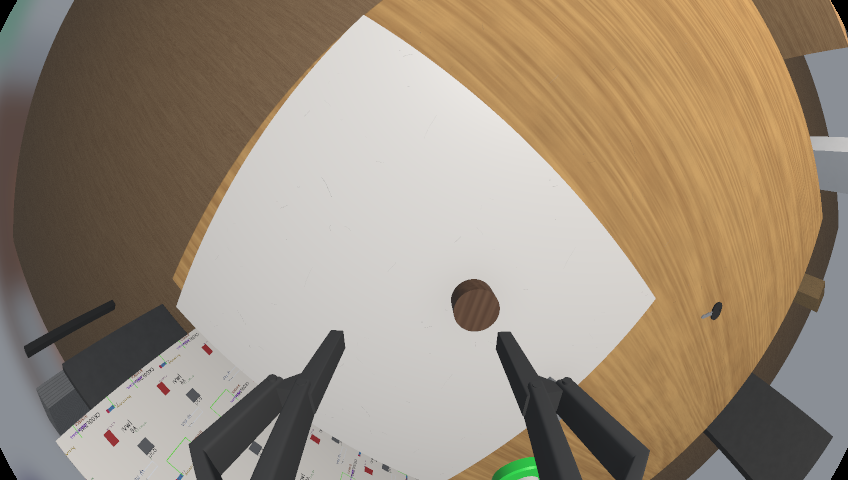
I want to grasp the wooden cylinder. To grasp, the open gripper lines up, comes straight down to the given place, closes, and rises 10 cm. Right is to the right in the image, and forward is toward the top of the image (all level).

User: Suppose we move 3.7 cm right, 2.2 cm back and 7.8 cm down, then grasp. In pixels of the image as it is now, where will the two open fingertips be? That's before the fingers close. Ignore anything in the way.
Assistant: [410, 317] and [514, 315]

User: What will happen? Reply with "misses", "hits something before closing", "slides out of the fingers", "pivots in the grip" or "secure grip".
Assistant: secure grip

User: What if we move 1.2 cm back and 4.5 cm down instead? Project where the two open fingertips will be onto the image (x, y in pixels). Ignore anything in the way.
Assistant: [360, 324] and [482, 324]

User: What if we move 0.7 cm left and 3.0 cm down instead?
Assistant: [345, 317] and [477, 319]

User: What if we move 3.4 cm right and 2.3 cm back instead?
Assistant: [401, 373] and [542, 367]

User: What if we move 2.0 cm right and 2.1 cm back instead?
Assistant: [378, 368] and [522, 365]
